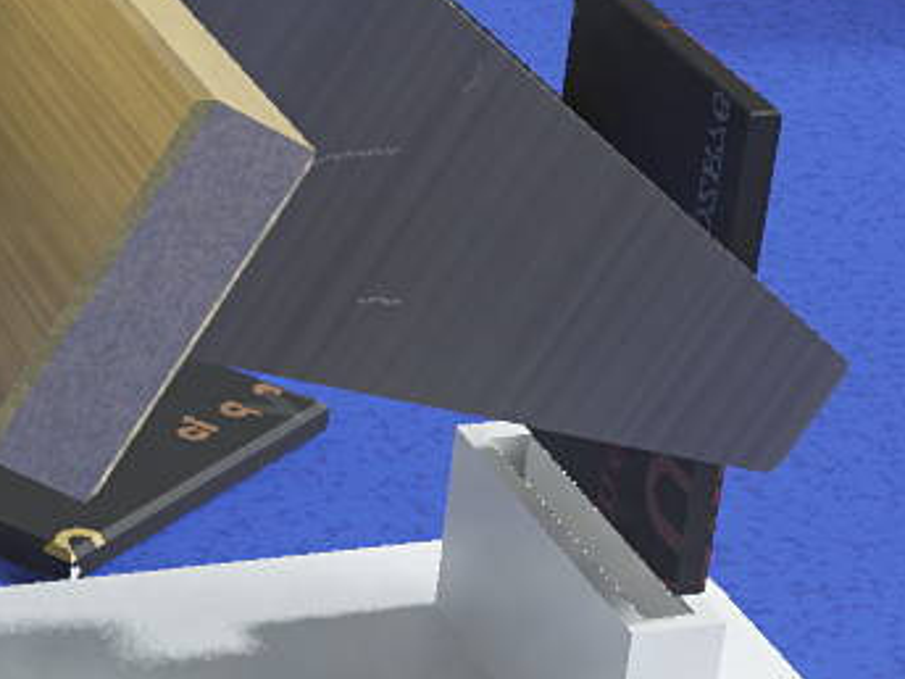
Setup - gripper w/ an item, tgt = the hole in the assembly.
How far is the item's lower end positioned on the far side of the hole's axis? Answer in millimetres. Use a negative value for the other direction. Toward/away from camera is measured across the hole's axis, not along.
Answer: -0.5

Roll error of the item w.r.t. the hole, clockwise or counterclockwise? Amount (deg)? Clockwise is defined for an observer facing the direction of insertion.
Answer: 0°

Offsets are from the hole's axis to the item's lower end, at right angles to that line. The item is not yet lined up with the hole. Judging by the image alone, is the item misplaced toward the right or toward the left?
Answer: Toward the right

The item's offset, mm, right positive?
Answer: 1.3 mm

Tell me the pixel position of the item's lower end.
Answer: (607, 505)

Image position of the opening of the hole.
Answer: (585, 519)

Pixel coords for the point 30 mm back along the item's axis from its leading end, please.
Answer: (671, 66)

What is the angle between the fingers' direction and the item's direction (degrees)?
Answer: 60°

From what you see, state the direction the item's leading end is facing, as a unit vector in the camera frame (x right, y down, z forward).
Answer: [-0.03, 0.86, 0.51]

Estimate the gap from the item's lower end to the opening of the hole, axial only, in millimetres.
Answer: 1.5 mm

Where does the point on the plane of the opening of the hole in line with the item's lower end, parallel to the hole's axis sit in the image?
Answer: (604, 525)
